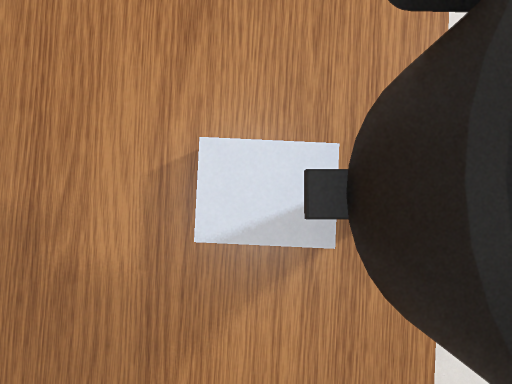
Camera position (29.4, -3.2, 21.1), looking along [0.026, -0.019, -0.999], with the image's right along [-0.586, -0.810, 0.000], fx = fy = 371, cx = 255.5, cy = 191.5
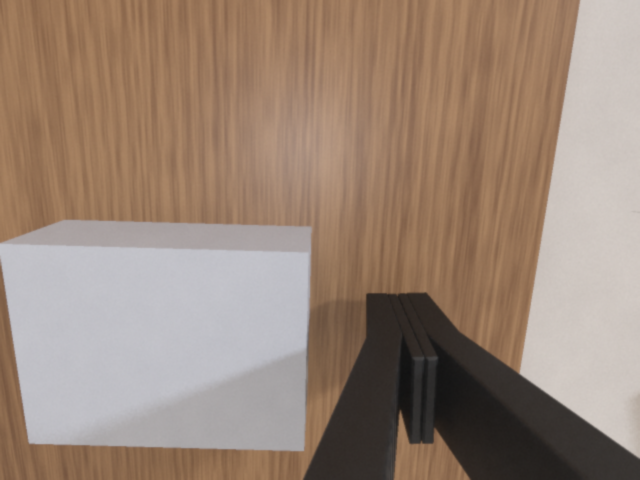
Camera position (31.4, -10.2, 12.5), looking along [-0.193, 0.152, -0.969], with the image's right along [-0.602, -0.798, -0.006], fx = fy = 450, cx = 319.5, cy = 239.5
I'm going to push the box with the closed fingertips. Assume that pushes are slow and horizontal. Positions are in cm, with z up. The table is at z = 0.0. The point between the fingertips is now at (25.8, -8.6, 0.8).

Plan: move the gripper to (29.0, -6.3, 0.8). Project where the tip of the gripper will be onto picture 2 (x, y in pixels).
(260, 285)

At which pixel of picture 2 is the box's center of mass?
(177, 329)

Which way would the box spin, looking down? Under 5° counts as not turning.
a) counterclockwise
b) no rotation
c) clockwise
a

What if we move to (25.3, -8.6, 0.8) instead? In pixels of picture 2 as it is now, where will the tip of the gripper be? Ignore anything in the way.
(404, 338)
